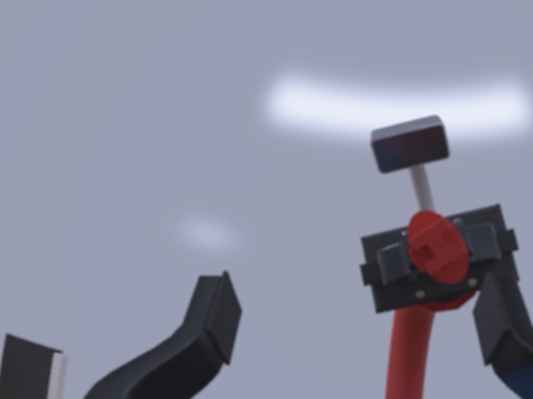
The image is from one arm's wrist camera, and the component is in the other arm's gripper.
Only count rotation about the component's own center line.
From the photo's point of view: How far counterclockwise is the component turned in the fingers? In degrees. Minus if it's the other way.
+20
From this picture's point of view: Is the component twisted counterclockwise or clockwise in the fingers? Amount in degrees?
Counterclockwise, 20°
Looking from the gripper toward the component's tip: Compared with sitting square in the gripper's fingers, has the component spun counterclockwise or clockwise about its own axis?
Clockwise
